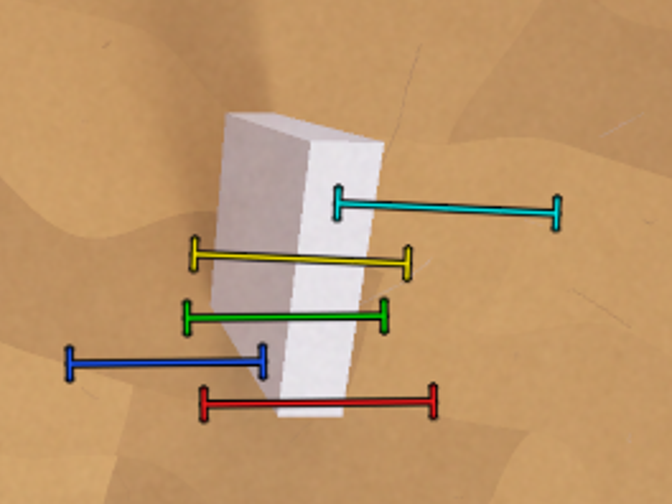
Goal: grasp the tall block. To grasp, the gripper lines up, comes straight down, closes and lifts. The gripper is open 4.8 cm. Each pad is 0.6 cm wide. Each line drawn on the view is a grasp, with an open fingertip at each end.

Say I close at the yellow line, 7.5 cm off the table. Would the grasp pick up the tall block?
Yes
